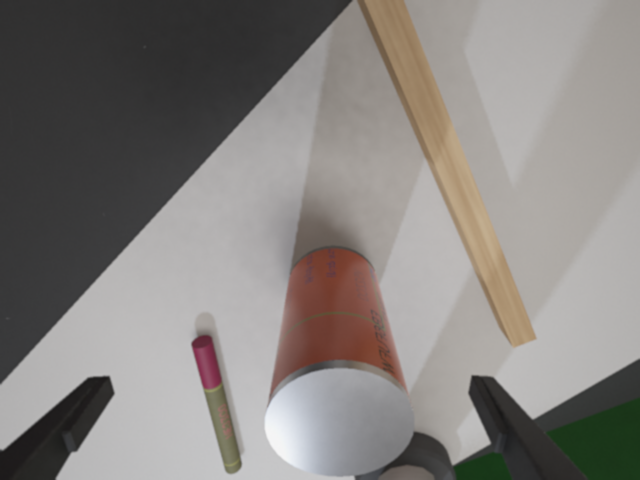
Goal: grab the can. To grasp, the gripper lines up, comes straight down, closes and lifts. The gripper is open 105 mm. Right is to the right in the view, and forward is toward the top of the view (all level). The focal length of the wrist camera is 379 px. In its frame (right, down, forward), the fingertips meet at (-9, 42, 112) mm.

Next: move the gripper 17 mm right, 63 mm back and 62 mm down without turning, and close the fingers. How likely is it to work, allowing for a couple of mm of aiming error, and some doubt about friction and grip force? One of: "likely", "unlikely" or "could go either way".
likely
